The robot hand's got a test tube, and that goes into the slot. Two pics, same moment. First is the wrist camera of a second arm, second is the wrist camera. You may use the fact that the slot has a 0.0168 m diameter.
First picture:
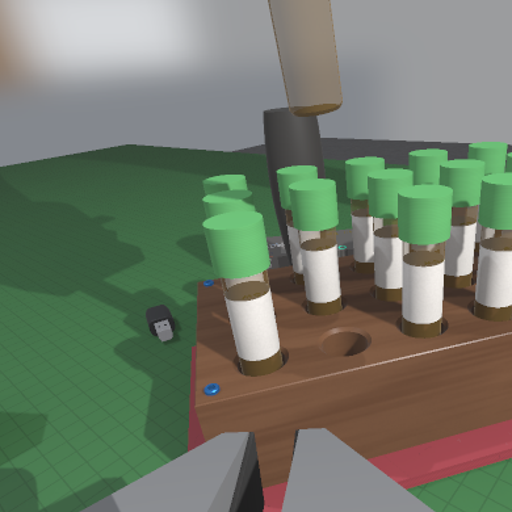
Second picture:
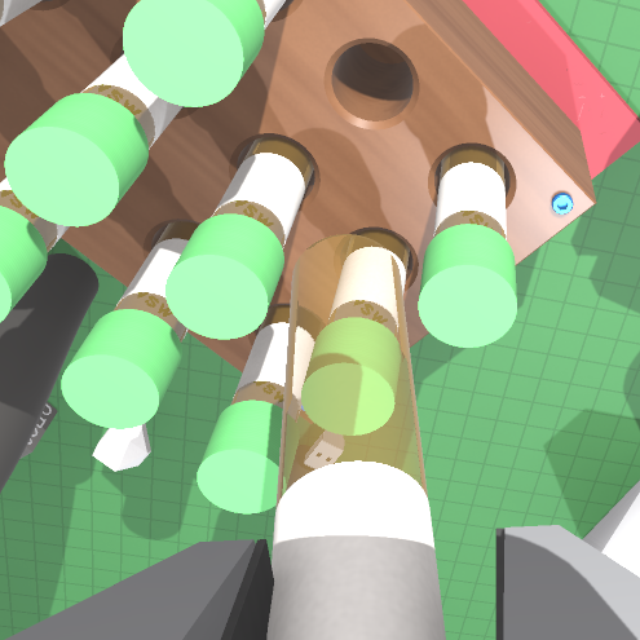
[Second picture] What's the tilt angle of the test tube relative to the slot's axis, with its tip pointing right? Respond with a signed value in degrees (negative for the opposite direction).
-8
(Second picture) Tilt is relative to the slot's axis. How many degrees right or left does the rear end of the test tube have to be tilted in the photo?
8° left.
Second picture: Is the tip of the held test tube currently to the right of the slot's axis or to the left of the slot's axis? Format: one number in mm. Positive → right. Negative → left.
+5
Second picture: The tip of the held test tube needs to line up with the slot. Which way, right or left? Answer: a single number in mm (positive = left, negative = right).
+5
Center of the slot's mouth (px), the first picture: (344, 340)
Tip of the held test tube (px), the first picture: (316, 110)
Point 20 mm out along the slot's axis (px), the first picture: (340, 291)
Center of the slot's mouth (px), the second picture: (371, 85)
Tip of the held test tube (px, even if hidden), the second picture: (346, 277)
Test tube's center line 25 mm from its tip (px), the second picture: (350, 392)
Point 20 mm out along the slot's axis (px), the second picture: (360, 121)
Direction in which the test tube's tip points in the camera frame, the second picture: [-0.17, -0.53, 0.83]
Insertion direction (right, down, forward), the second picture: [-0.03, -0.53, 0.85]
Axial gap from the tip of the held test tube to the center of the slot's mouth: 76 mm
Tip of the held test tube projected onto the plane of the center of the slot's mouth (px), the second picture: (395, 85)
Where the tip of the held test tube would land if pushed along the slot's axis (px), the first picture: (338, 348)
